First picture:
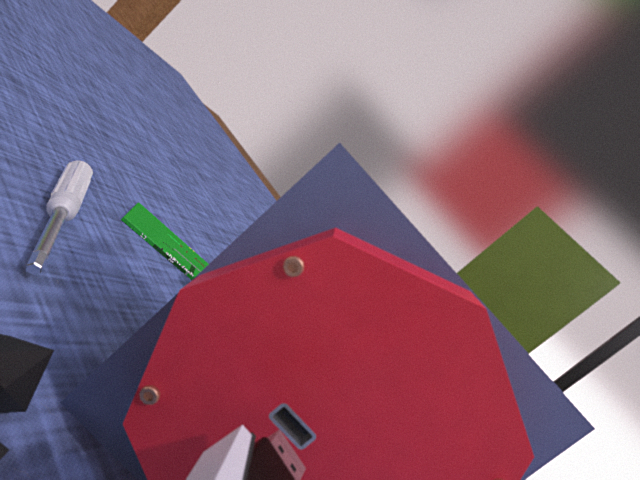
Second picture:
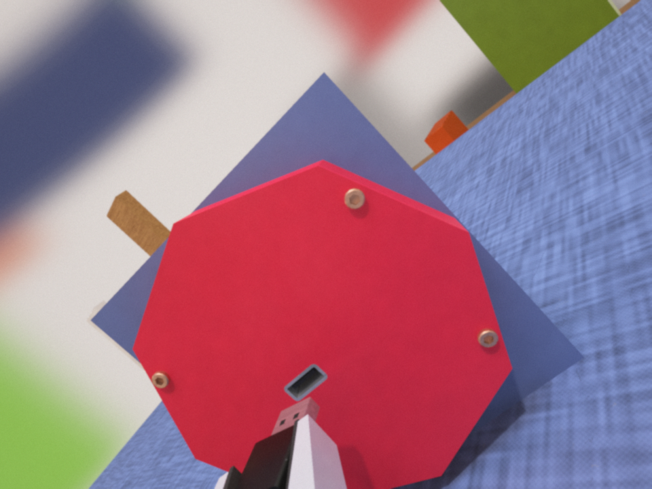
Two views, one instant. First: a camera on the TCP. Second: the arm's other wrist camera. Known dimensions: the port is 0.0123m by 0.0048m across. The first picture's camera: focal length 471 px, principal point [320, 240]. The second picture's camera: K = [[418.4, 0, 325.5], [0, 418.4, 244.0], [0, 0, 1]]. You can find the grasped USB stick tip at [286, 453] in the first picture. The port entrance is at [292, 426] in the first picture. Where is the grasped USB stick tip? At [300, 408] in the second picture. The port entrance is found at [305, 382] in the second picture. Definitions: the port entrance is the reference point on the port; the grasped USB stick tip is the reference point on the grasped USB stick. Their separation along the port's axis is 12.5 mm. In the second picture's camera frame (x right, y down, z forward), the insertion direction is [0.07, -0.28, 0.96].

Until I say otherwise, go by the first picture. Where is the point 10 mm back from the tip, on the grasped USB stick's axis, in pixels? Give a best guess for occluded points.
[274, 471]

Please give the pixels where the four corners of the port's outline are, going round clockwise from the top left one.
[271, 416], [284, 406], [313, 436], [300, 446]

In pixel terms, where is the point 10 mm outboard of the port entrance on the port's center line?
[287, 447]

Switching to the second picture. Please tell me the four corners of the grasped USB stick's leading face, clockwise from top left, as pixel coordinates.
[280, 410], [310, 396], [320, 406], [290, 421]

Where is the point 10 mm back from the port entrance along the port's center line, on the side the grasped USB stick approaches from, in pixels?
[301, 403]

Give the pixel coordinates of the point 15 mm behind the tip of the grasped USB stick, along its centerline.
[284, 453]

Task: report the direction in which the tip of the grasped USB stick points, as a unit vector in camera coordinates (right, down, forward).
[0.22, -0.41, 0.88]

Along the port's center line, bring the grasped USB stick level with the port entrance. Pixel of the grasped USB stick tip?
[305, 382]

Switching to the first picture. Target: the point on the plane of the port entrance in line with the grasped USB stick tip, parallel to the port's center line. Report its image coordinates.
[292, 426]

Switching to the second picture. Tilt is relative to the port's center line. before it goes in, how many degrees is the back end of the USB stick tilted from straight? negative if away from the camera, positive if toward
-10°

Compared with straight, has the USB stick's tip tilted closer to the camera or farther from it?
Closer to the camera.

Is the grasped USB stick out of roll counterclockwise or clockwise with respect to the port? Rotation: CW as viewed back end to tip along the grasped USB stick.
clockwise

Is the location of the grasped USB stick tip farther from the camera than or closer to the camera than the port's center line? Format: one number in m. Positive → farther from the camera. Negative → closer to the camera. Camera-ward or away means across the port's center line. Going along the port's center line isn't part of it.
0.0000

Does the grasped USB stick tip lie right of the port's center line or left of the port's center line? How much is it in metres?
0.0000 m

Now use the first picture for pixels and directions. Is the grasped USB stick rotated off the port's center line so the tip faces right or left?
right

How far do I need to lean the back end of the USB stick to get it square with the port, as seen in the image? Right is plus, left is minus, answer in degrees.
10°
